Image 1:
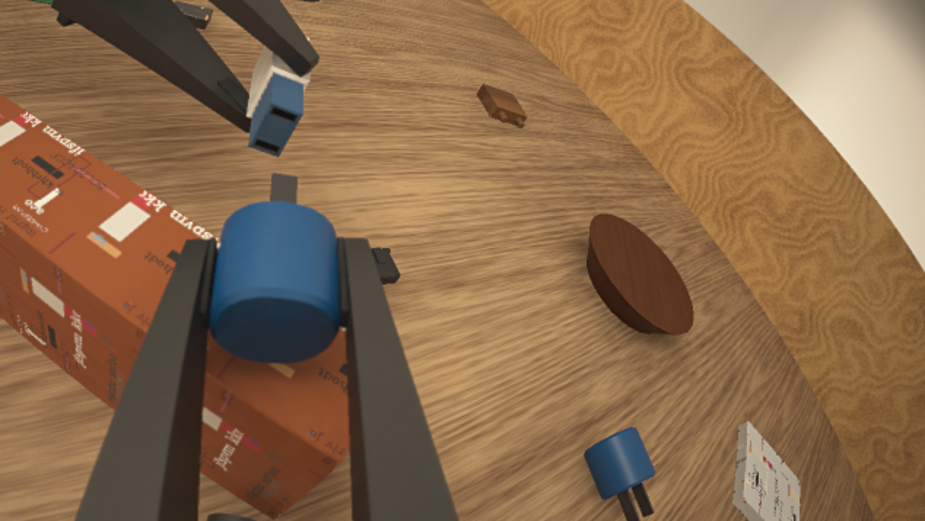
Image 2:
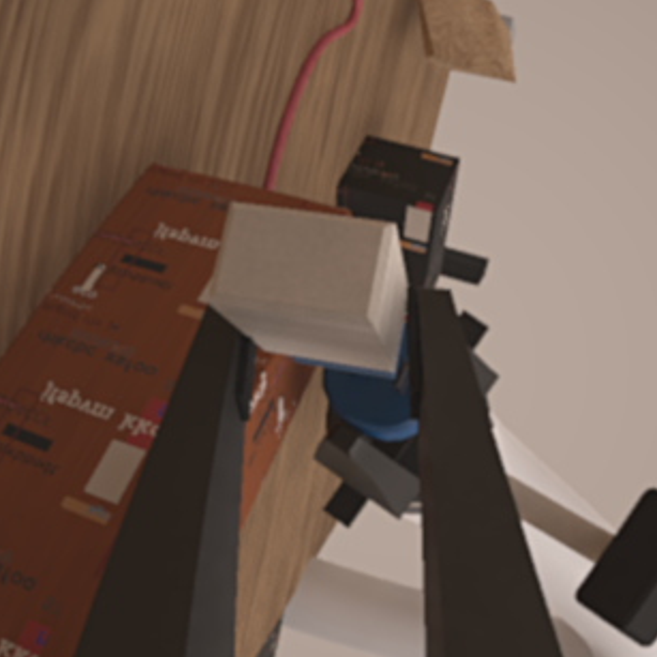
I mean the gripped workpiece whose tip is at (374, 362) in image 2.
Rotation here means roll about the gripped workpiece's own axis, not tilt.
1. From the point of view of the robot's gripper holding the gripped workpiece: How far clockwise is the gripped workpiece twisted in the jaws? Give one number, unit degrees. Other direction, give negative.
+12
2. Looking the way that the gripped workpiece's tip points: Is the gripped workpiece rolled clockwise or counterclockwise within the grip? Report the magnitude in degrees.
12° clockwise
